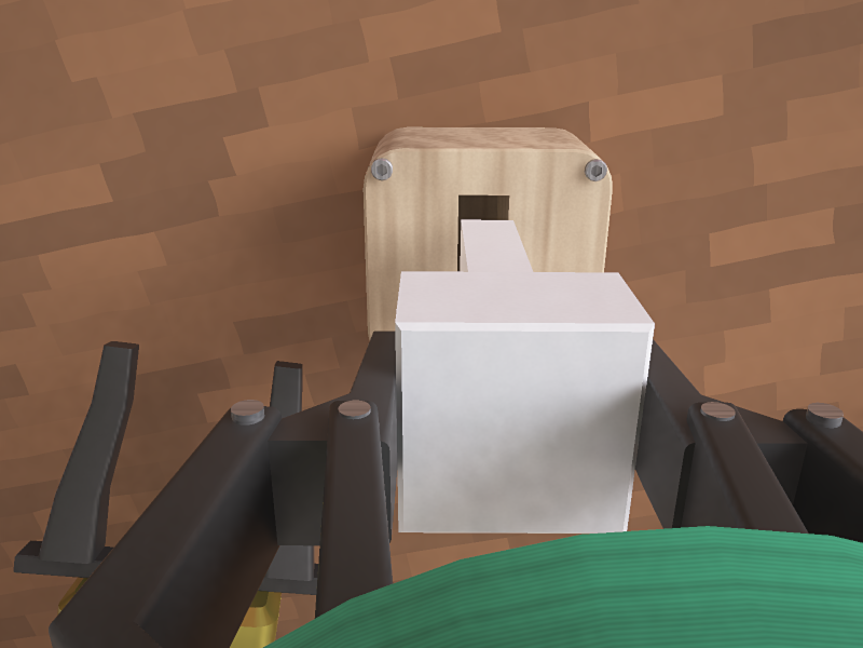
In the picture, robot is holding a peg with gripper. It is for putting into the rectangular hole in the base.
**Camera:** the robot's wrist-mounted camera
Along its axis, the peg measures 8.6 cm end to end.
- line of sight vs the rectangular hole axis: 18°
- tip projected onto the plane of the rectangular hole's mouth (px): [482, 257]
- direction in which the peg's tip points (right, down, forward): [0.00, -0.39, 0.92]
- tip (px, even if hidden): [485, 270]
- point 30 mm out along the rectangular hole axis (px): [490, 281]
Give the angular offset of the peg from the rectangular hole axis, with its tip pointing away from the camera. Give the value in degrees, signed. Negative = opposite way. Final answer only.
0
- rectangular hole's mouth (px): [482, 245]
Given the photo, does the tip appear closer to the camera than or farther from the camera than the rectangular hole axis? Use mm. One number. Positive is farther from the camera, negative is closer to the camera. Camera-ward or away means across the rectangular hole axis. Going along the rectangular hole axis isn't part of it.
3.3
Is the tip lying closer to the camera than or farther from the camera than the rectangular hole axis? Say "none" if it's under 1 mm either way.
farther
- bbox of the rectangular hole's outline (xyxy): [456, 195, 509, 294]
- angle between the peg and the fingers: 0°
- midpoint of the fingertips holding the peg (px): [508, 375]
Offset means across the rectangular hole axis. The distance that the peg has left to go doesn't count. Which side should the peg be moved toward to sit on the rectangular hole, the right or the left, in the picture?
right
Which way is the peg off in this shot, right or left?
It's off to the left.
